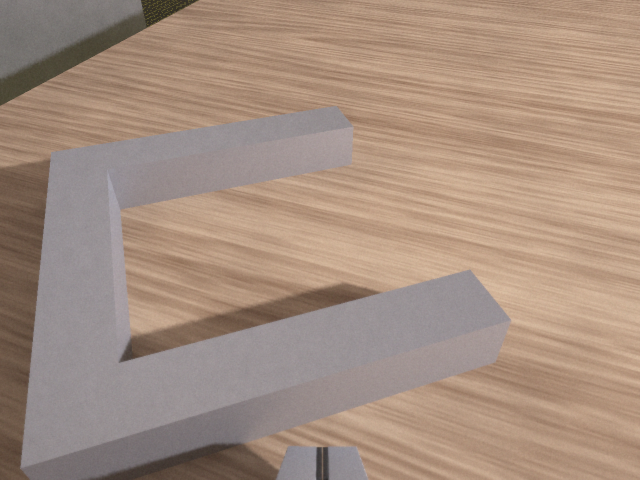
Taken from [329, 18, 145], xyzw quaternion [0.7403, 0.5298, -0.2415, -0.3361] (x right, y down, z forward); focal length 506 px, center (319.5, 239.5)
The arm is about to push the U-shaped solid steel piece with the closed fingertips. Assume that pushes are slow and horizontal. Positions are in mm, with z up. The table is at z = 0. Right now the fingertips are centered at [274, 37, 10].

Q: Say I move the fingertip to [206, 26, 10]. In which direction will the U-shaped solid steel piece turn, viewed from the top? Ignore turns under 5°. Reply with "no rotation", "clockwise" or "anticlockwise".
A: no rotation

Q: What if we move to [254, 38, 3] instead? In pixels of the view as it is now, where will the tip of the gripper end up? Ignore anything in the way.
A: [305, 425]
